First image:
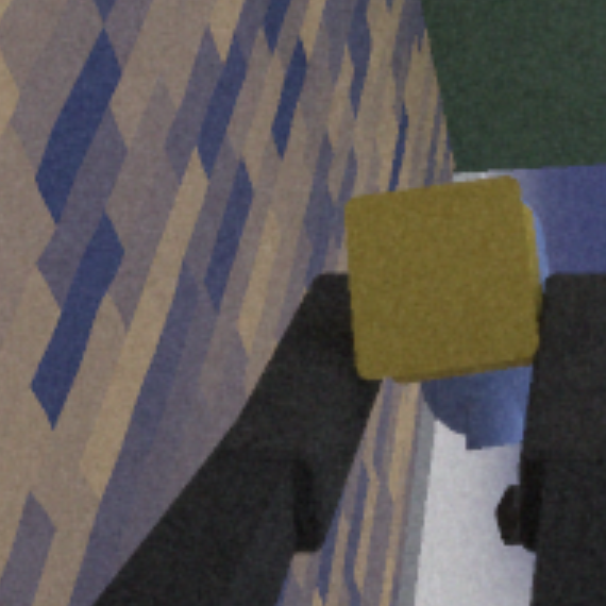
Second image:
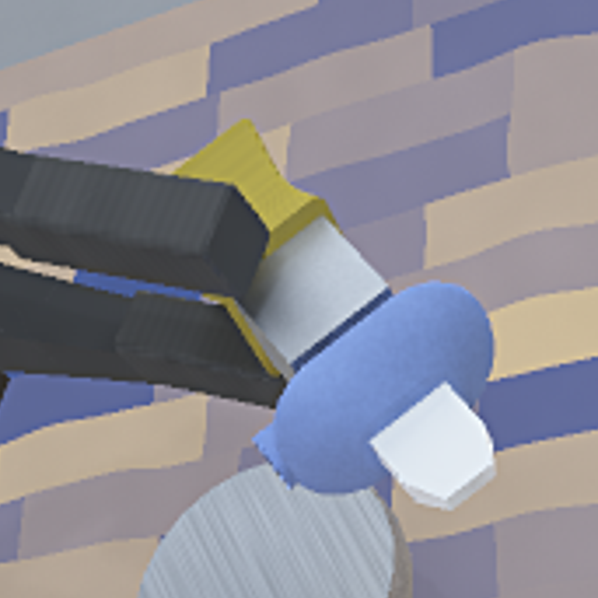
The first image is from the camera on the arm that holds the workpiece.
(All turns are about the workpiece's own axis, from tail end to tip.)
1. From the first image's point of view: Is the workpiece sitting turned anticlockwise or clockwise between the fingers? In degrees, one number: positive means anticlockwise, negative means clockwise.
+8

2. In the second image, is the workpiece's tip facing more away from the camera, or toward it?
Toward
